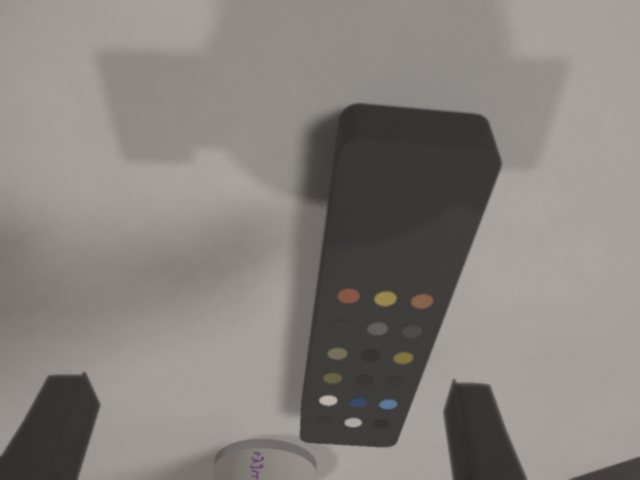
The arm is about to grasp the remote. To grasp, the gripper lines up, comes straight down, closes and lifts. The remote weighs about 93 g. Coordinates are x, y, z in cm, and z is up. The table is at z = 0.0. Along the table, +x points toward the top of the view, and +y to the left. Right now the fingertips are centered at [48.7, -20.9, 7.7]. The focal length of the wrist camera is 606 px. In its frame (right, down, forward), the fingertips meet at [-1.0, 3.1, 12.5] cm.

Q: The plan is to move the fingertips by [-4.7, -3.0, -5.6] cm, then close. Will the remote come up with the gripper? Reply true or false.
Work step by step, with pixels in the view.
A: Open fingertips: [271, 318] and [495, 323]
Their height above the table: 2.1 cm
Way in: clear.
Between the pads: nothing. They close 0.4 cm short of it.
Answer: false

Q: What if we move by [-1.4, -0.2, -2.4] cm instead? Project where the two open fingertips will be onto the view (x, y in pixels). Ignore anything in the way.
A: [141, 334] and [432, 340]

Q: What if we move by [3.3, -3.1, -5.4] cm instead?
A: [256, 108] and [572, 114]

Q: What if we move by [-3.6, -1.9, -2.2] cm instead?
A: [220, 390] and [486, 396]

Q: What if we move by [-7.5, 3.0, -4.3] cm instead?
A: [100, 397] and [312, 401]
